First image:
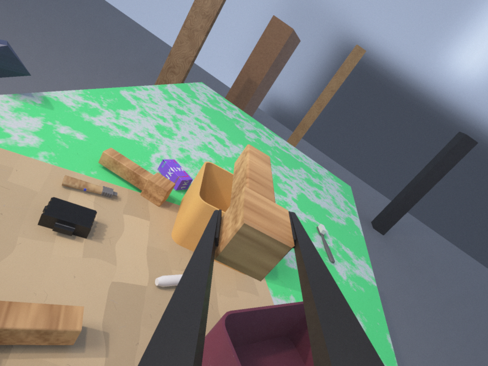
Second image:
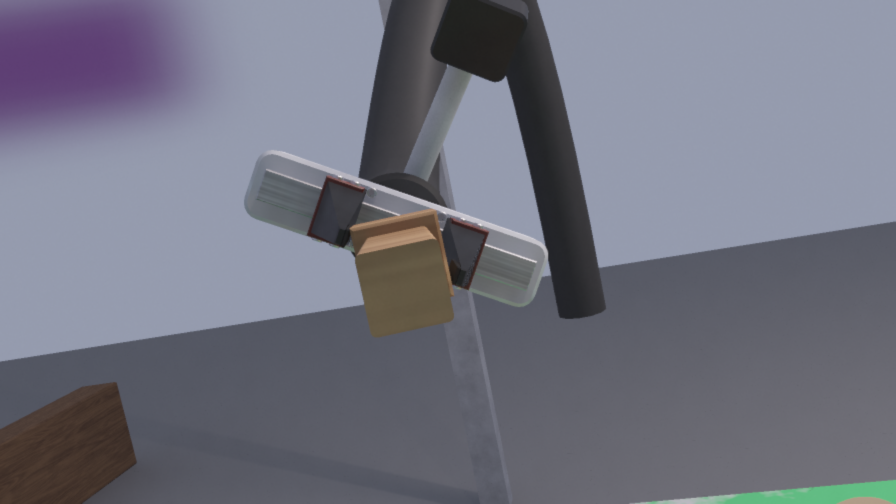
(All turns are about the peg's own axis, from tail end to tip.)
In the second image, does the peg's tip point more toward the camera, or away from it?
toward

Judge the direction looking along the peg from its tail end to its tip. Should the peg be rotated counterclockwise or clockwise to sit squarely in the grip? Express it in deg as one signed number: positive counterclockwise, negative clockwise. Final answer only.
31

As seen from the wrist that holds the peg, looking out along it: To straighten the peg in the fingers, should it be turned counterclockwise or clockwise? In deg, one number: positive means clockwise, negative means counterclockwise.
-31
